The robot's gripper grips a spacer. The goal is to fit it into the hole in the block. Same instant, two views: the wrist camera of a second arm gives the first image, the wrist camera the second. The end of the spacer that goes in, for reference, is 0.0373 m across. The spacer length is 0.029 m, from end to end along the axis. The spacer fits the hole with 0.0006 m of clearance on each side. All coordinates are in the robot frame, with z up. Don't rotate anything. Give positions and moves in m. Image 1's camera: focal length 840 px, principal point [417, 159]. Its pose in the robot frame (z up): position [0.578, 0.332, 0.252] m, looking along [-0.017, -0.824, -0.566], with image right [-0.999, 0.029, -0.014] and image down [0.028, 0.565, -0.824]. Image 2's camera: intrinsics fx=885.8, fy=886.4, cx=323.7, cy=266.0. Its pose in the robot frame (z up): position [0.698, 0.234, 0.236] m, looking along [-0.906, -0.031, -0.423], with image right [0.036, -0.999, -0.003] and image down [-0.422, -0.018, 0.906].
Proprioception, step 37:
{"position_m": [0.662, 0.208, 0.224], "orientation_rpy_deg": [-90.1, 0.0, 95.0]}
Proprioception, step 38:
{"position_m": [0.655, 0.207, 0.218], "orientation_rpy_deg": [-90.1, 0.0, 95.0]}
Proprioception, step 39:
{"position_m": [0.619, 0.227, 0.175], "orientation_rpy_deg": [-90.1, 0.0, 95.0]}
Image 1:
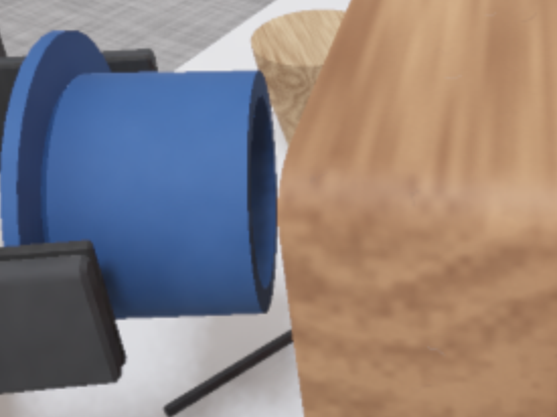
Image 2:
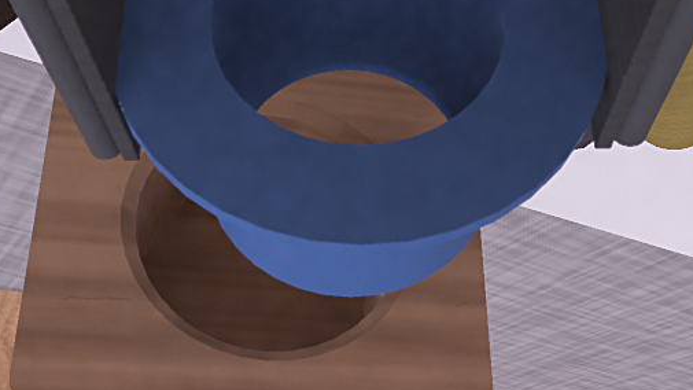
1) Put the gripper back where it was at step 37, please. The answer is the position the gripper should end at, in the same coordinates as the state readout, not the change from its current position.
[0.662, 0.208, 0.224]
